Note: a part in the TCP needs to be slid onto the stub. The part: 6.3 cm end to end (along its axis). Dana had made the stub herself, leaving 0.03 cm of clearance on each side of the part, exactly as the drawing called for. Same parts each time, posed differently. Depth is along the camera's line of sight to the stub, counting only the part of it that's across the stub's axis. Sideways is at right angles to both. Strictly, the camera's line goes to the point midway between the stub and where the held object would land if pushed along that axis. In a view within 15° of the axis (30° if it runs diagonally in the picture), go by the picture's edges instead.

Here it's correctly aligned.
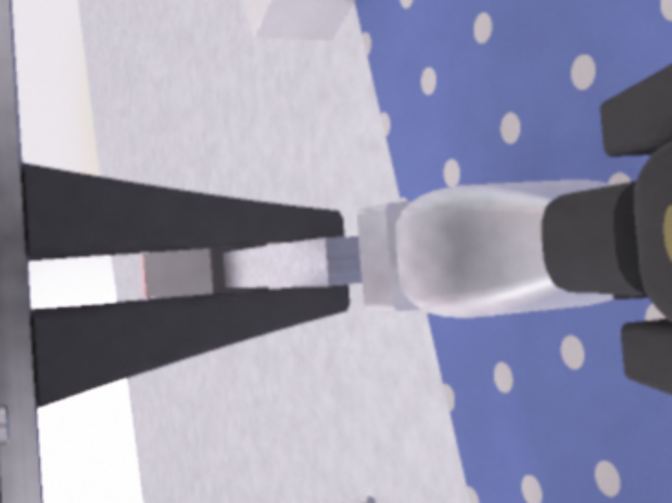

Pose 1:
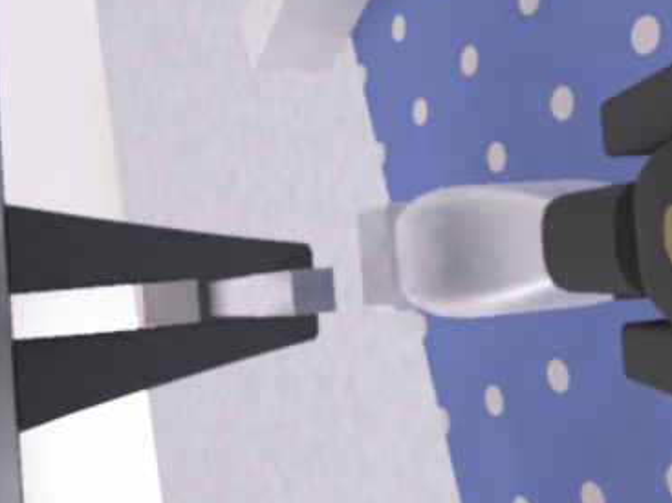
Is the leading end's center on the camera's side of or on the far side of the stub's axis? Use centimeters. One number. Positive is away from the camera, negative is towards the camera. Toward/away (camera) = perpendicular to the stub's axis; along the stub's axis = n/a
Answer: 0.31
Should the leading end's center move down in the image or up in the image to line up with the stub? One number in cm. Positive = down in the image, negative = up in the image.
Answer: 0.36
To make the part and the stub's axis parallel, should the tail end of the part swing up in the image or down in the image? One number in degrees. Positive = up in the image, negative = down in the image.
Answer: 1.7
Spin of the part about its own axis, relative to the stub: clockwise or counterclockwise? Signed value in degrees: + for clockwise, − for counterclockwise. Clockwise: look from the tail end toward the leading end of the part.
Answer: 0.0
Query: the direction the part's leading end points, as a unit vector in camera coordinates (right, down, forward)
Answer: [-0.33, 0.07, 0.94]

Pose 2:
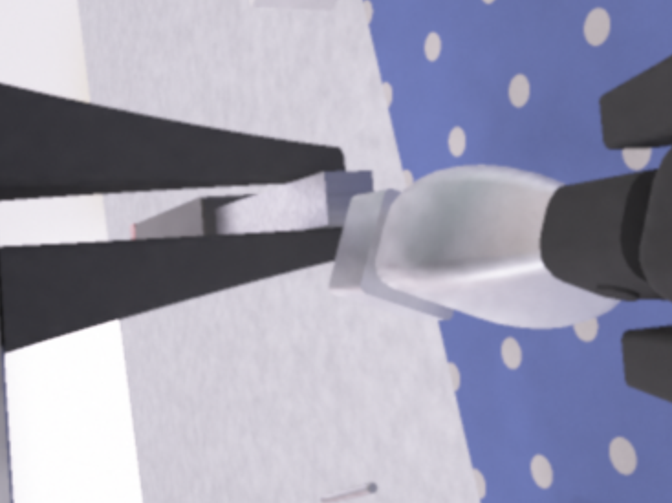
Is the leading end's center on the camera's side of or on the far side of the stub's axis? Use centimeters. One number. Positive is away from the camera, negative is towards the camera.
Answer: 0.00
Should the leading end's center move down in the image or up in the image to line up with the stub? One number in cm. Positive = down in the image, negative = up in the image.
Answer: -0.87
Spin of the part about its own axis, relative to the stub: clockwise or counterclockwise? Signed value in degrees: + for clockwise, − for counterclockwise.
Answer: 21.3
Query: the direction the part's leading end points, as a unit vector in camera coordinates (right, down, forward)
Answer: [-0.40, 0.07, 0.91]

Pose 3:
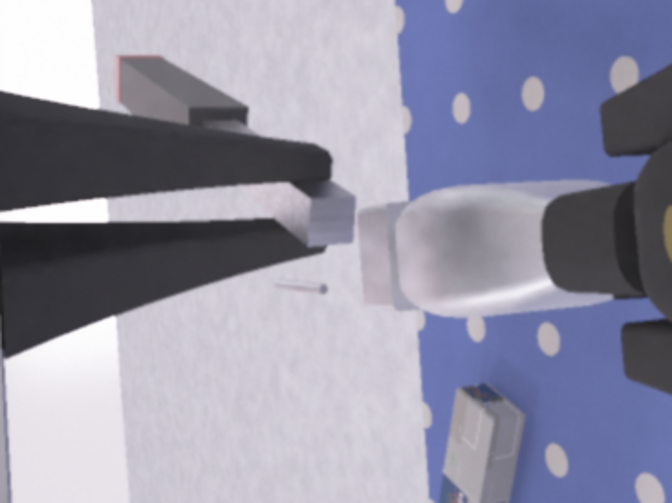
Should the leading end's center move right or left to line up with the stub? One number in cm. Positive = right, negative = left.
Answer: -0.37
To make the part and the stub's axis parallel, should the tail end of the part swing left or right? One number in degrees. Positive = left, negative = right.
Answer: 0.2
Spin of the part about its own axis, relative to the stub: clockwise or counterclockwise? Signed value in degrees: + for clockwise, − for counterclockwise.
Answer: 0.0
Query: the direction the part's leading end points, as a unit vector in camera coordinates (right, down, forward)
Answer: [-0.33, 0.07, 0.94]

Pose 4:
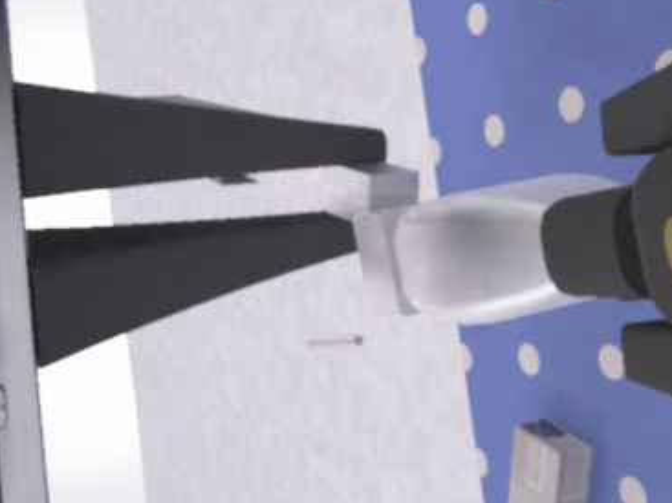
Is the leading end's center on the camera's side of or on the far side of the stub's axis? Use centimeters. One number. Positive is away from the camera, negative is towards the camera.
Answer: 0.38
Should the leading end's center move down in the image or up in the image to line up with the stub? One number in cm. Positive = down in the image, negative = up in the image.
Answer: -0.63
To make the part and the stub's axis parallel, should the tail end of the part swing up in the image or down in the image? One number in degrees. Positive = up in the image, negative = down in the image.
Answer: -12.6
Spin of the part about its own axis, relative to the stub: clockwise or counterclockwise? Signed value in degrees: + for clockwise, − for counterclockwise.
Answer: -4.9
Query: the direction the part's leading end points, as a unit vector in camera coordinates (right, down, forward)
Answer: [-0.33, 0.07, 0.94]

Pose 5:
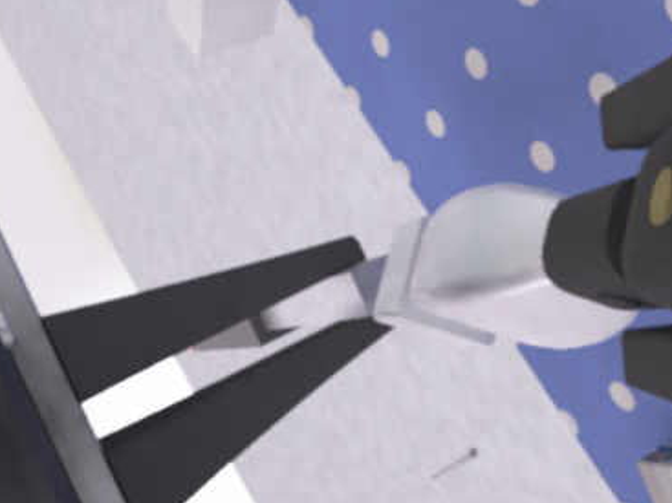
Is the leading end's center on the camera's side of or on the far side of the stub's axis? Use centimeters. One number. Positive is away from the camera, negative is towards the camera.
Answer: -0.05
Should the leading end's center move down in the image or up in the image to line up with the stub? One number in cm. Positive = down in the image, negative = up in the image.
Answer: -0.16
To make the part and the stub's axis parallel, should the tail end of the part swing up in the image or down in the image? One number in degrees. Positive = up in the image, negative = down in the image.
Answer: 0.1
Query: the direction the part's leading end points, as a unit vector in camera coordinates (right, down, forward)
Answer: [-0.26, 0.14, 0.95]

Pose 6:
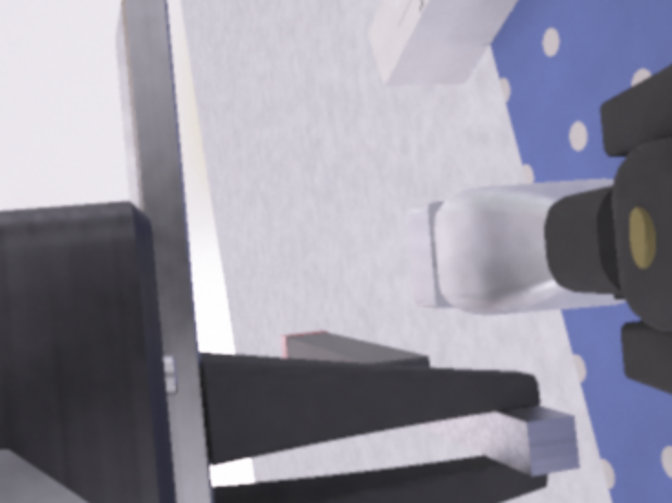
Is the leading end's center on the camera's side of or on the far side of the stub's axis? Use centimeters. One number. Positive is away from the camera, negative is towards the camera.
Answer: -1.84
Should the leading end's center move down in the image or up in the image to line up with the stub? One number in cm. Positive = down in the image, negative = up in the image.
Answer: 2.33
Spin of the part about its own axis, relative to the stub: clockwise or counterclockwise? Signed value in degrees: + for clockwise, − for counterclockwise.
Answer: 1.2
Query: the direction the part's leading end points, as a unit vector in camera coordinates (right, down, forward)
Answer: [-0.17, 0.06, 0.98]

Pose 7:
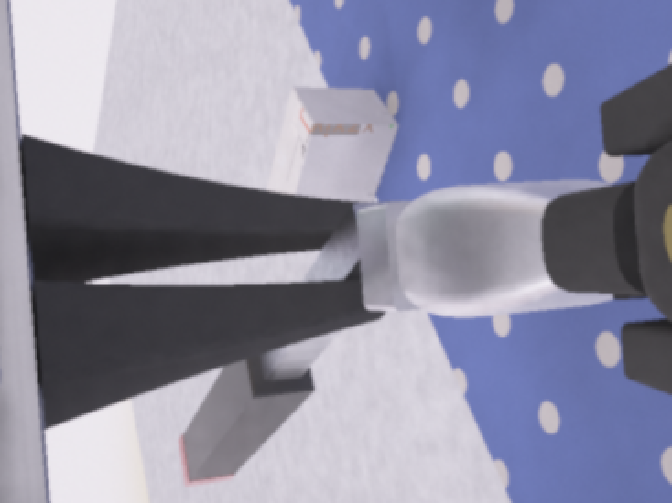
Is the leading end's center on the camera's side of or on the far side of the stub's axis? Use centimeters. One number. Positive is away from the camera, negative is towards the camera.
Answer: -0.36
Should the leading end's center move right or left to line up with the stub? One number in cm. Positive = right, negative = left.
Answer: -0.49
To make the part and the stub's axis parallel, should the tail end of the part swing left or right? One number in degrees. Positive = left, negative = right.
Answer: 17.2
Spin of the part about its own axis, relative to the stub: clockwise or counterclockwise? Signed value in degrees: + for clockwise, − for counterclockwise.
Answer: 0.0
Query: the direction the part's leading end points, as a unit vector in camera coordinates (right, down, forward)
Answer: [-0.33, 0.07, 0.94]
